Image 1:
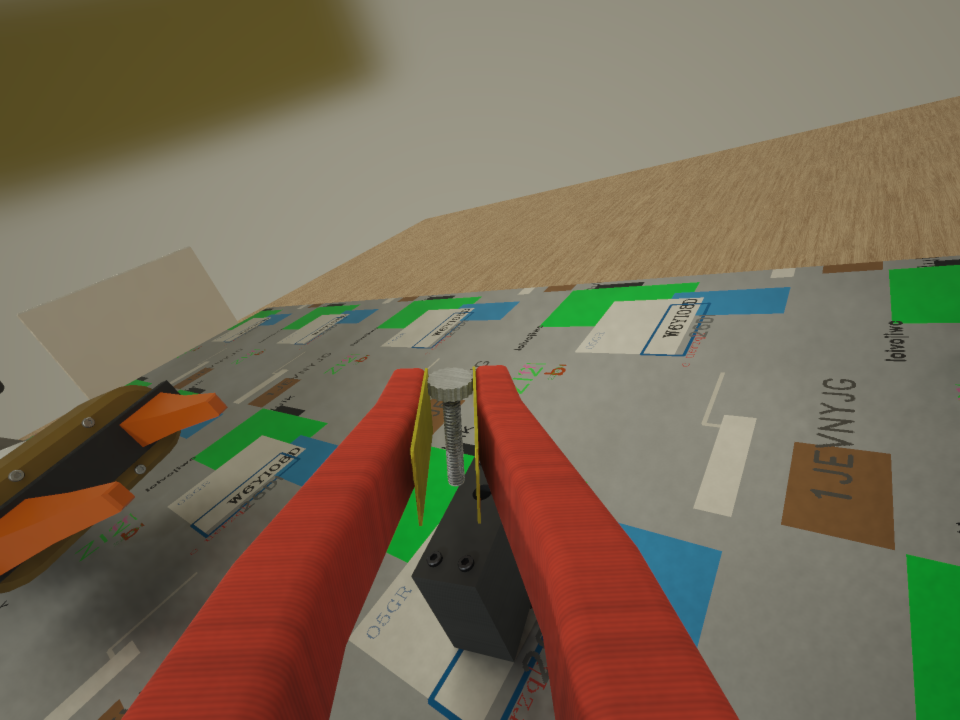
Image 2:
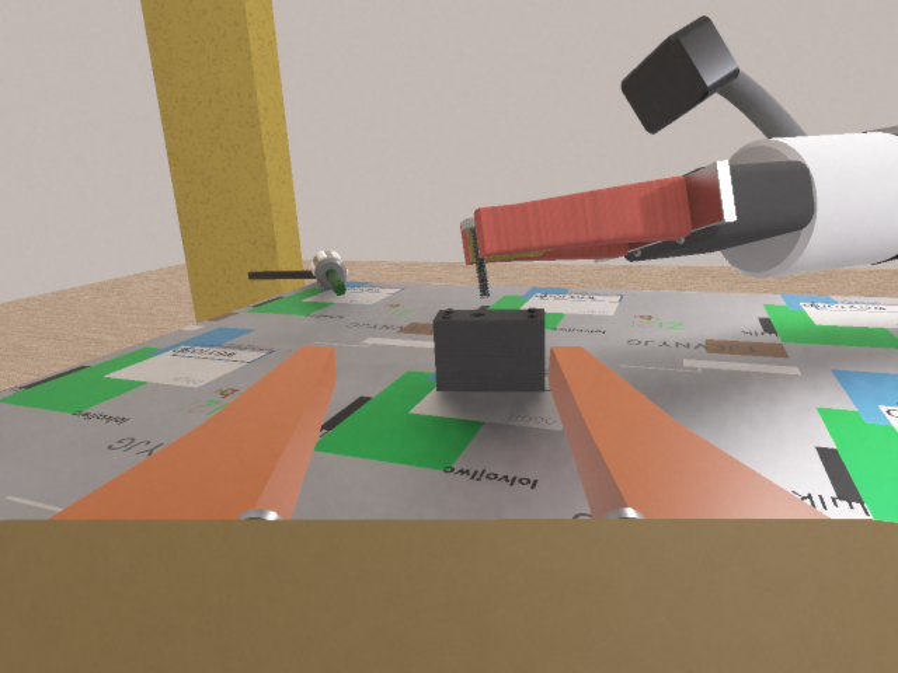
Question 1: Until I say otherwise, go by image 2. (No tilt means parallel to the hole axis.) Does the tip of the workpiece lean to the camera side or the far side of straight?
It leans to the camera side, by 16.0°.

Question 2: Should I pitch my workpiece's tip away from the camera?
Yes.

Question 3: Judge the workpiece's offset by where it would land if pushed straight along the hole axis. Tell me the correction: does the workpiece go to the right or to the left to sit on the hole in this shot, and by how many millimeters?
To the left, 4 millimeters

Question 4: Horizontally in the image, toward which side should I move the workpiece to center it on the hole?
The left.

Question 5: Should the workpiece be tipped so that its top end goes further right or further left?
right

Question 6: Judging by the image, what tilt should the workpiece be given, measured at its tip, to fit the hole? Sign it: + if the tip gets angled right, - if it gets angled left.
-6.2°

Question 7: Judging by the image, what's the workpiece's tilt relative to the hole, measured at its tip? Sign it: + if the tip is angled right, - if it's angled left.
6.2°

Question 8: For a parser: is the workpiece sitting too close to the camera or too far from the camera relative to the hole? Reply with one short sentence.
It is too close to the camera.
